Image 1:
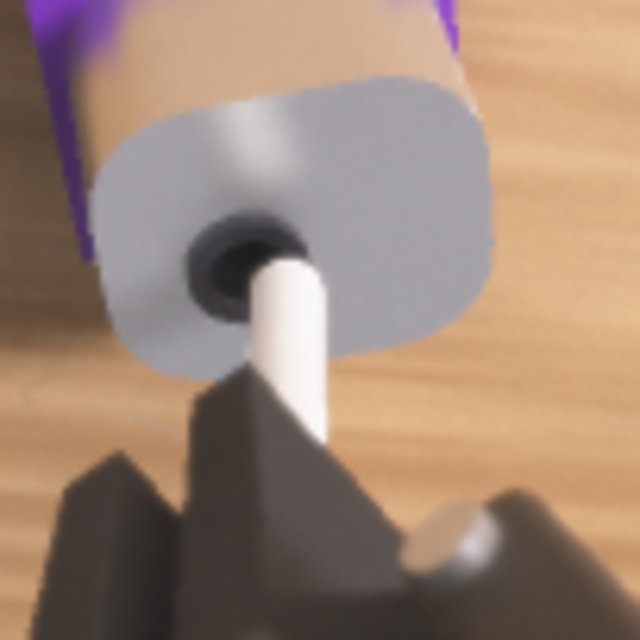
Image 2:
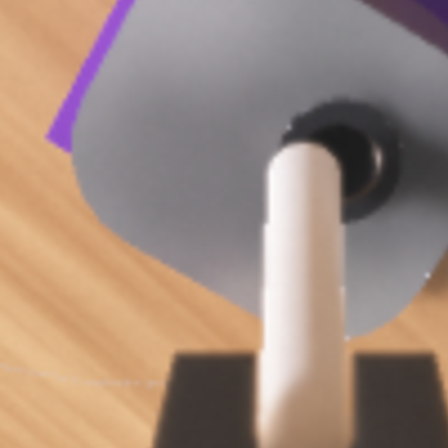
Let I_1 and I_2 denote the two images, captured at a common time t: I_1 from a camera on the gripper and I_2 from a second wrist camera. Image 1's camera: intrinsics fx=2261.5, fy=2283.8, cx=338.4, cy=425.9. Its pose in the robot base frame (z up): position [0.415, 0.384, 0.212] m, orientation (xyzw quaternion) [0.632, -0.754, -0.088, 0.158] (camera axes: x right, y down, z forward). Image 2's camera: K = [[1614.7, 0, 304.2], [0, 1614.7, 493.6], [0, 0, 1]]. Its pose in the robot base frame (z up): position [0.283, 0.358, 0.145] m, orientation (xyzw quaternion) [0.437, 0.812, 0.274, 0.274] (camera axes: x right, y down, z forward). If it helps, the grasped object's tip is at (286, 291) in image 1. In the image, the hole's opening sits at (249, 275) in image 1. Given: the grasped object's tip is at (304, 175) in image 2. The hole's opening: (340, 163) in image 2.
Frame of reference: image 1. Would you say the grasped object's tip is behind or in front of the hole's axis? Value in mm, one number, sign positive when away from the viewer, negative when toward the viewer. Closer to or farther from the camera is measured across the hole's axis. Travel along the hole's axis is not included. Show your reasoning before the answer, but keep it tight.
Image 1: tip at (286, 291), hole at (249, 275)
Image 2: tip at (304, 175), hole at (340, 163)
Let g be the gap along the axis, d the offset away from image 1's camera, and s the offset to the right in image 1
s ≈ 2.7 mm
In image 1 it looks 2.0 mm out along the axis: 0.62 g + 0.78 d - 0.01 s = 2.0
In image 2 it looks 1.0 mm out along the axis: 0.24 g - 0.86 d - 0.45 s = 1.0
Solving: g = 4.8 mm, d = -1.2 mm
=> -1.2
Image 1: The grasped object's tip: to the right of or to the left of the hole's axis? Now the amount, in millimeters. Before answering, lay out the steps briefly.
Tip at (286, 291), hole at (249, 275)
Gap along the axis ≈ 4.8 mm
Pushed straight in, it lands at (277, 256)
Its miss has a component of 32.1 px to the right
Scale that way ≈ 11.84 px/mm
Offset = 32.1 / 11.84 = 2.7 mm
=> 2.7 mm right
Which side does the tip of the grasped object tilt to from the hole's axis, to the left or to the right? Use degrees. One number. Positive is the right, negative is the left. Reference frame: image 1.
7
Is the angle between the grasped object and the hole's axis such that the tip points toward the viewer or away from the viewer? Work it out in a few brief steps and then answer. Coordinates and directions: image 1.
If it were straight, the grasped object would be seen about 39° from end-on
It's seen about 27° from end-on
Its tail end leans 39 - 27 = 12° toward the viewer, so its tip points away from the viewer
=> away
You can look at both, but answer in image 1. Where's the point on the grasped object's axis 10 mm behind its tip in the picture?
(286, 350)
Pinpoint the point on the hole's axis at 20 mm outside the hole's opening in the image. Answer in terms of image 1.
(286, 431)
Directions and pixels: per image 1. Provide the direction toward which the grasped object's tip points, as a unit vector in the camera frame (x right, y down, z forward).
[-0.02, -0.51, 0.86]
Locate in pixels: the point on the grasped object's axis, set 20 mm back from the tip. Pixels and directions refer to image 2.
(304, 306)
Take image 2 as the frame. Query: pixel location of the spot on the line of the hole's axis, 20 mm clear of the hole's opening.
(341, 228)
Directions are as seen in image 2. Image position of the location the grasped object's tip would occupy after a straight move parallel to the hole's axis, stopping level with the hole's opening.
(305, 161)
